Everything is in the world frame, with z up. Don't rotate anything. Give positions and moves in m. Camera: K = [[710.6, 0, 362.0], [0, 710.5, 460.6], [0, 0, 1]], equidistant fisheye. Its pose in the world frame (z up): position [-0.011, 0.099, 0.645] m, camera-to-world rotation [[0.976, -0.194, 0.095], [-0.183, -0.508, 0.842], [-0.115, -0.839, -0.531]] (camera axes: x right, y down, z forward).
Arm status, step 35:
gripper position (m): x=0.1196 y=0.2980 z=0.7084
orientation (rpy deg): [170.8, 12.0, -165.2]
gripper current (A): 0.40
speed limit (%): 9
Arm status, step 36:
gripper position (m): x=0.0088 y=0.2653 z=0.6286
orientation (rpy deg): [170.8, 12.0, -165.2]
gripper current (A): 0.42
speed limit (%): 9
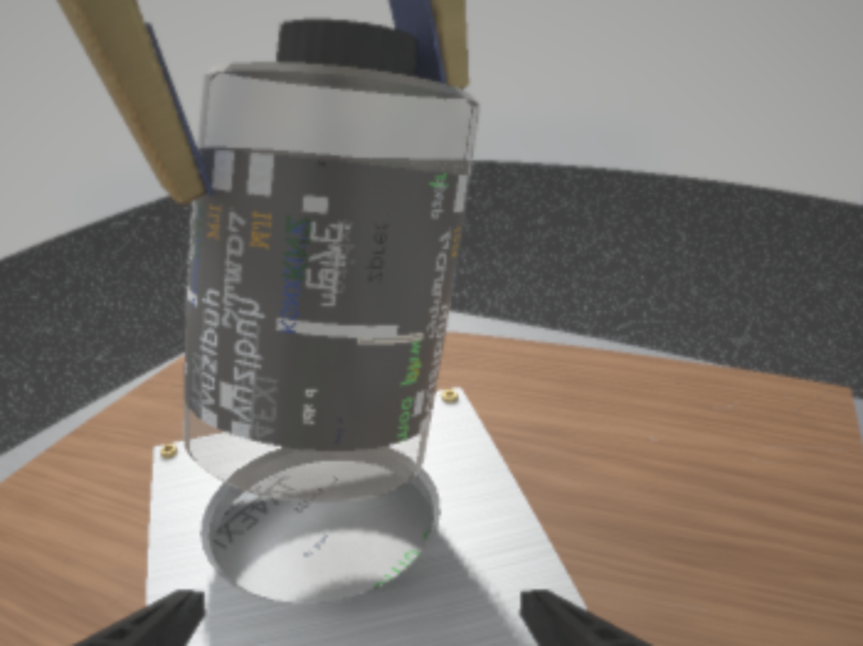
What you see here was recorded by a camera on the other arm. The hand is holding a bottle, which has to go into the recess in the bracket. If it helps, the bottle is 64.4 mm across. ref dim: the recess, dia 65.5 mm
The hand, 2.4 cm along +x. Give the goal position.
x=0.0328 y=0.2653 z=0.6286
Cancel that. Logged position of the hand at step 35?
x=0.1196 y=0.2980 z=0.7084
